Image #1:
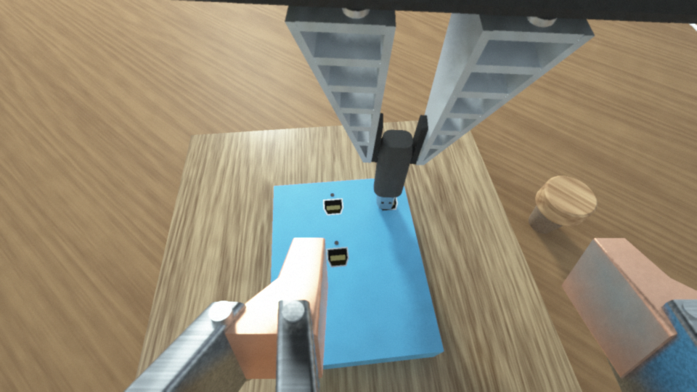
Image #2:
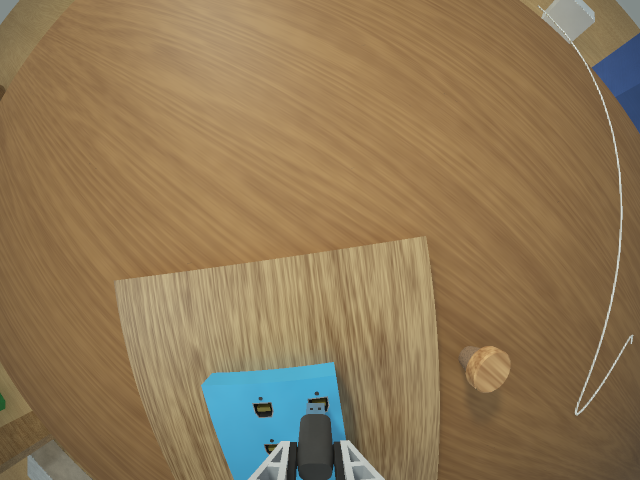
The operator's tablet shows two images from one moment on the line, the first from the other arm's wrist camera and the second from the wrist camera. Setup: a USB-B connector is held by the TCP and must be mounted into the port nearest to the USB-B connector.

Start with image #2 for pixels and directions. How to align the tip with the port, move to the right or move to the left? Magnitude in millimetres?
Right, 1.6 mm
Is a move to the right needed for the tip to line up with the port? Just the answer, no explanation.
Yes
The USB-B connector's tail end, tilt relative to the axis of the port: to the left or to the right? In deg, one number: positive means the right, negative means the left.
0
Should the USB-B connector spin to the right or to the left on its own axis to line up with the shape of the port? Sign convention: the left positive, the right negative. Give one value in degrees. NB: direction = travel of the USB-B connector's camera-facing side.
8
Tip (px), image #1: [384, 202]
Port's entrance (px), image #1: [387, 202]
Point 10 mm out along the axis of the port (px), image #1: [390, 190]
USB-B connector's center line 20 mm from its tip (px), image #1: [389, 177]
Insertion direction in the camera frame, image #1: [-0.01, 0.55, 0.84]
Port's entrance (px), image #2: [319, 405]
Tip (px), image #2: [315, 409]
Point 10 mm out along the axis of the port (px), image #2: [319, 416]
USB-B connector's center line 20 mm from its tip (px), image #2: [315, 433]
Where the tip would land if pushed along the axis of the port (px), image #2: [315, 407]
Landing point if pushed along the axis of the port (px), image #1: [384, 204]
